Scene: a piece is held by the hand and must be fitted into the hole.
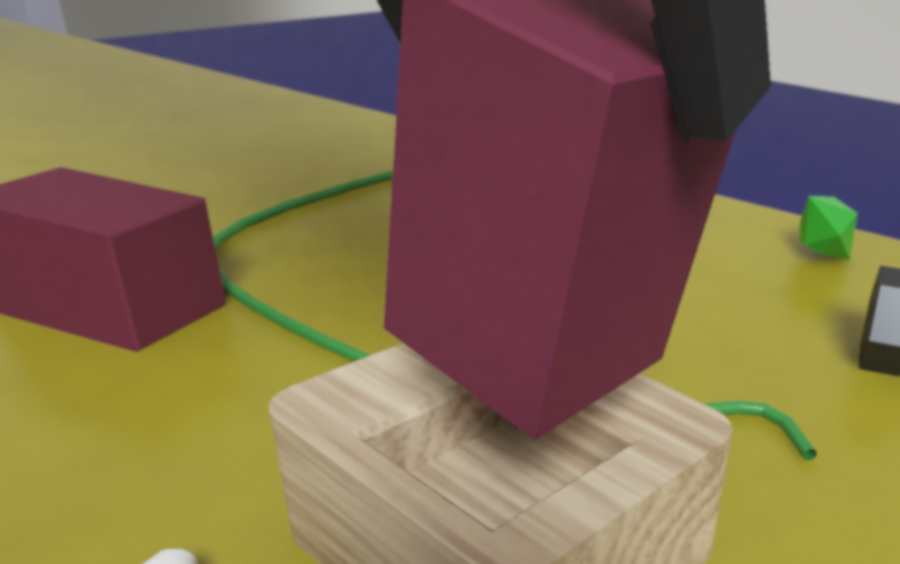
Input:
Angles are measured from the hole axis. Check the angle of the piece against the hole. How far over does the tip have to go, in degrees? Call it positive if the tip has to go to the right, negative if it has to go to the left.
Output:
+8°
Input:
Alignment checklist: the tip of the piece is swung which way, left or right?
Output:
left
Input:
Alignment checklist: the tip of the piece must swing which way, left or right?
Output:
right
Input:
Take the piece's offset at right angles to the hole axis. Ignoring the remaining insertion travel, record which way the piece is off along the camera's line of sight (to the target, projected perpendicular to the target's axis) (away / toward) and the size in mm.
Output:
Toward, 2 mm
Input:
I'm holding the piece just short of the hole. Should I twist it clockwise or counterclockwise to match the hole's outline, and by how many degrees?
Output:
Clockwise, 4 degrees.
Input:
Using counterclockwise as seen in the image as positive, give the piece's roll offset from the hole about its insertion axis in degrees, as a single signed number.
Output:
4
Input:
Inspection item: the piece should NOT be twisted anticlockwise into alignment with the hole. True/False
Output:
True
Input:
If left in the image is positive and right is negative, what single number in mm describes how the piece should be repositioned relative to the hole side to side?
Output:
+6 mm
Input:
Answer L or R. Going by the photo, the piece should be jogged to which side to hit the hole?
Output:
L
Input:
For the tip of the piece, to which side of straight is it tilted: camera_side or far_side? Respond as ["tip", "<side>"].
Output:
["tip", "far_side"]
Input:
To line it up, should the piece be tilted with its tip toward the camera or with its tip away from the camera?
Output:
Tilt it 8° with its tip toward the camera.
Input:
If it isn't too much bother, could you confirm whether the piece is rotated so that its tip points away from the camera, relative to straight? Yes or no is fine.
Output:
Yes
